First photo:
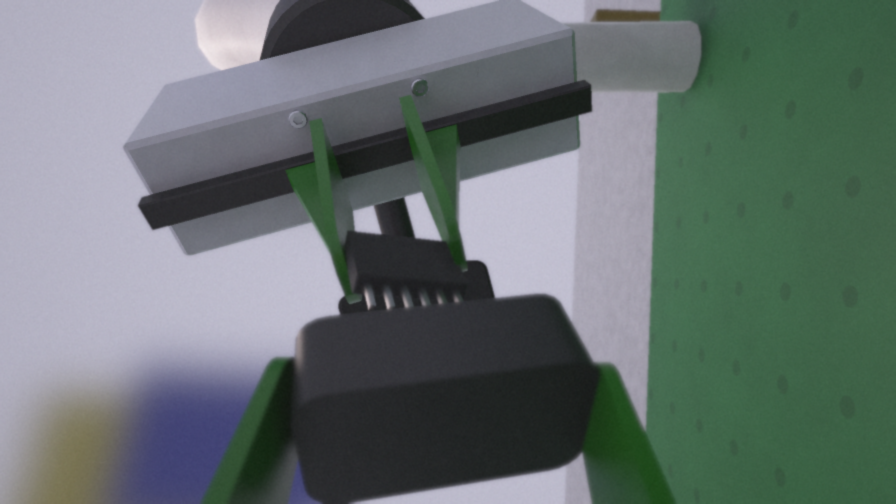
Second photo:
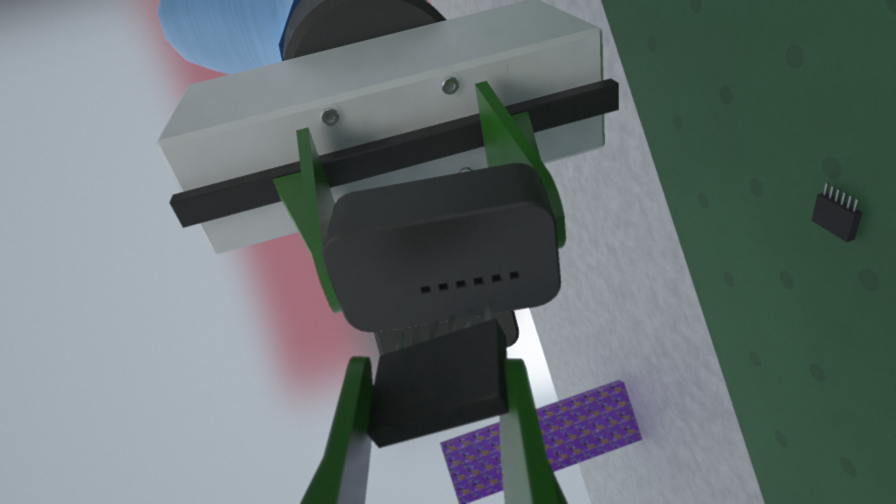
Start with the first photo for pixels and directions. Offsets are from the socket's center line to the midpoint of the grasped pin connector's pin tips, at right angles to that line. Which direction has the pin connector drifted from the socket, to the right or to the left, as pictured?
It has drifted to the left.
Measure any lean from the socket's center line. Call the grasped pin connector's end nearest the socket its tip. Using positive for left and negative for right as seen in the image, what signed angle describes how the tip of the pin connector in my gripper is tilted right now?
-4°
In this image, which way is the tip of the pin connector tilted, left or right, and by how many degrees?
Right, 4 degrees
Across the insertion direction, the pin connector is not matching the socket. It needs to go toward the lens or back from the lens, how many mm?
Back from the lens, 1 mm.
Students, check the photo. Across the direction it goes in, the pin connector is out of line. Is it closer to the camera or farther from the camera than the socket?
Closer
